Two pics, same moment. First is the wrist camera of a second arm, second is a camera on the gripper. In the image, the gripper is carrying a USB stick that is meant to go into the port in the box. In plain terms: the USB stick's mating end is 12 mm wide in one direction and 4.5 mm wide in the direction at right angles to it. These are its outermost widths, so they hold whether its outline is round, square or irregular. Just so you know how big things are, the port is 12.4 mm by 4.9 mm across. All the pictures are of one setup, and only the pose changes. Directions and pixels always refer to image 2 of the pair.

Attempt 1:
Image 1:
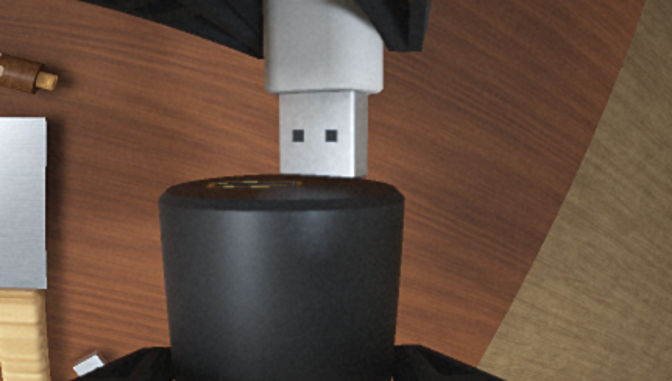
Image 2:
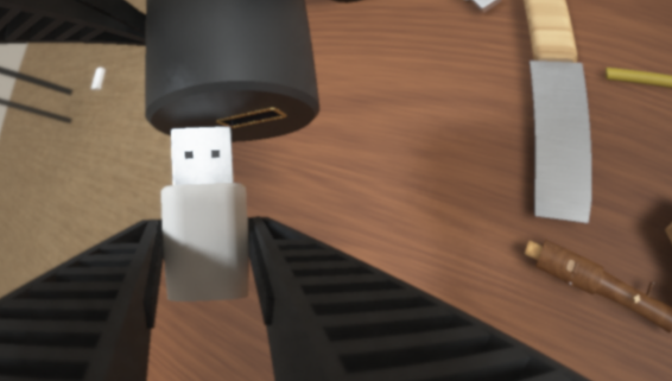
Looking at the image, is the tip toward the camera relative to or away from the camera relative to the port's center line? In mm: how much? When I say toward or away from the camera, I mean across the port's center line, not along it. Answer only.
away, 2 mm
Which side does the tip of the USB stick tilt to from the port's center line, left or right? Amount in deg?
left, 1°
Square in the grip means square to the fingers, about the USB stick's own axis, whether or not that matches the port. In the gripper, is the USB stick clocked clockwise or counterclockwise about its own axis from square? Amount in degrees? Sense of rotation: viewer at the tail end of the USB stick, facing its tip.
0°
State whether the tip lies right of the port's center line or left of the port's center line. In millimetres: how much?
left, 10 mm
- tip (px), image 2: (200, 130)
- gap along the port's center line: 2 mm

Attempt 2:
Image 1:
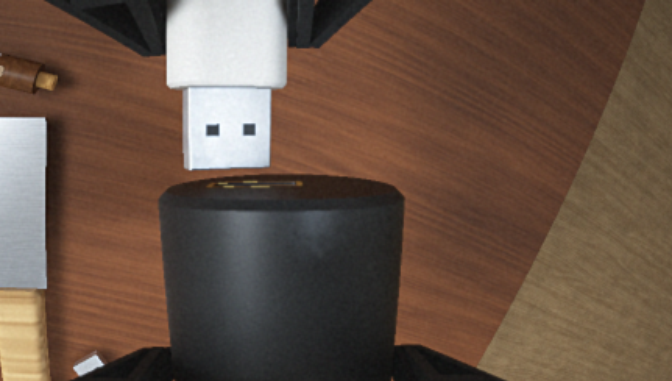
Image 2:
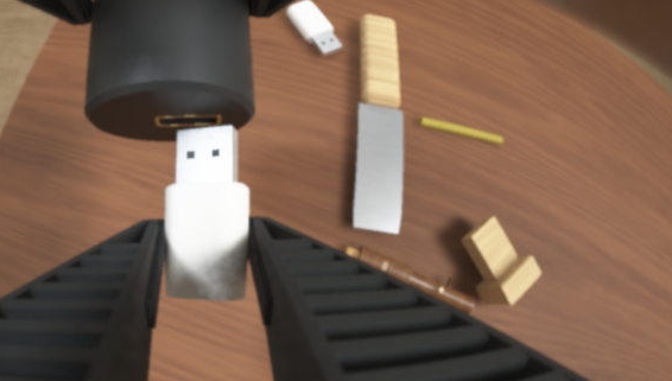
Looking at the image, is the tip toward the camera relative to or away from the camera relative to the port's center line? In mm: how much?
toward, 1 mm
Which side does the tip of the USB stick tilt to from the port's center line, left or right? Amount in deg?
right, 2°
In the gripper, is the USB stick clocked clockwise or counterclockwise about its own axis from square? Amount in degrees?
counterclockwise, 20°
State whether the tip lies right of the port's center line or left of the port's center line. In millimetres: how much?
right, 4 mm
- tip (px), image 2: (207, 130)
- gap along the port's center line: 3 mm

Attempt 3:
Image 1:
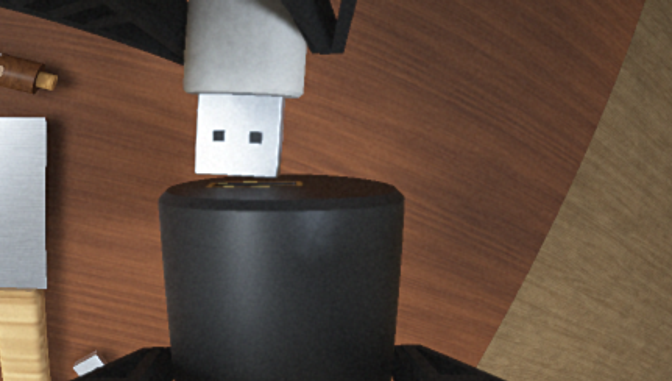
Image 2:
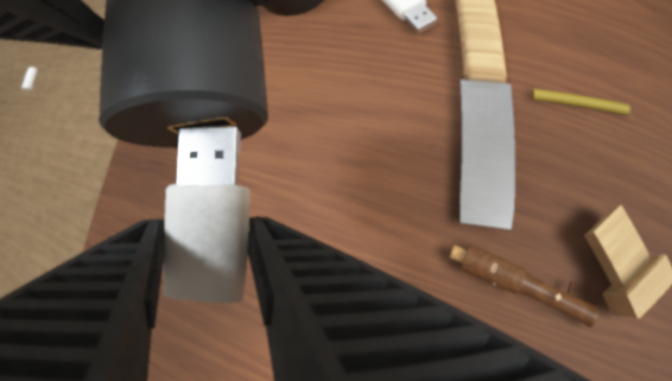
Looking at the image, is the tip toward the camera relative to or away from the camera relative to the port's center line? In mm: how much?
toward, 2 mm
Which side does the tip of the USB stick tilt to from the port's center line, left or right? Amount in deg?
right, 4°
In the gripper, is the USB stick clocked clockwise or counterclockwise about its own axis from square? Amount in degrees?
counterclockwise, 17°
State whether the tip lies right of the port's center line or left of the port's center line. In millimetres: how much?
right, 2 mm
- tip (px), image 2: (210, 130)
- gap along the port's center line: 2 mm

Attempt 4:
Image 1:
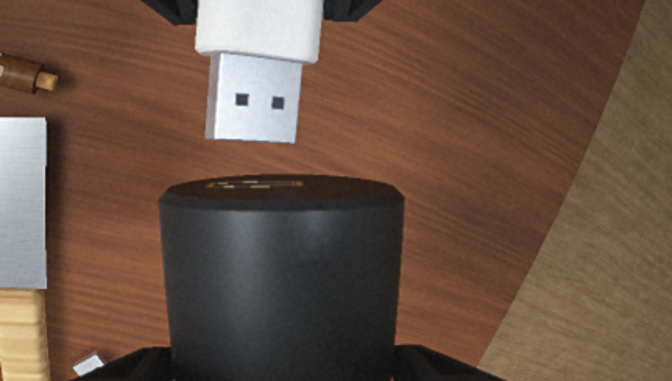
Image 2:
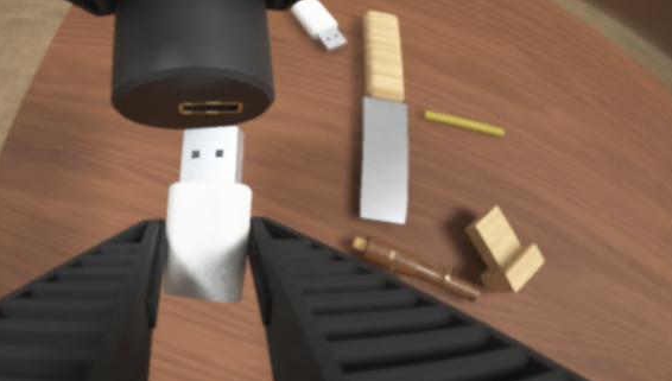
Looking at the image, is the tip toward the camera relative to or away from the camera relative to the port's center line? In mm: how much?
toward, 4 mm
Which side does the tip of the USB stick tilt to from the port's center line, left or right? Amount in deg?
right, 6°
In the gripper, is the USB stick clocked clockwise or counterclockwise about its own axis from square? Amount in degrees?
counterclockwise, 26°
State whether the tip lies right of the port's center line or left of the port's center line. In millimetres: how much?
0 mm
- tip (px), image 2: (213, 130)
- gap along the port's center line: 7 mm

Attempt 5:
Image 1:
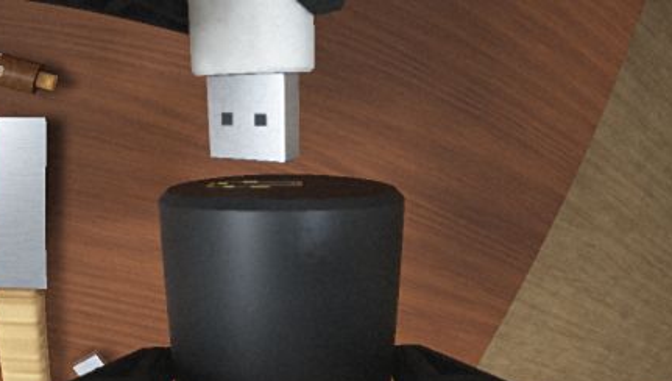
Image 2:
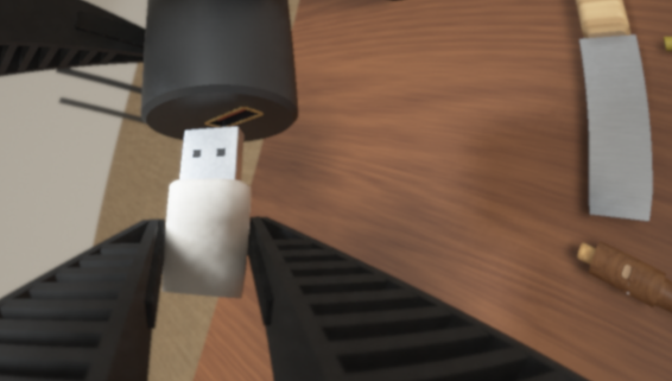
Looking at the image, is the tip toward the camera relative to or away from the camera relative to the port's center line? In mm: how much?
toward, 3 mm
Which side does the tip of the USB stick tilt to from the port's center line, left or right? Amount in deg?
right, 4°
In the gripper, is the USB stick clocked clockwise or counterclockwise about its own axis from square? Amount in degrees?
counterclockwise, 22°
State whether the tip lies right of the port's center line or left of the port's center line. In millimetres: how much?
left, 4 mm
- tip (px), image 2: (214, 131)
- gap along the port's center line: 4 mm
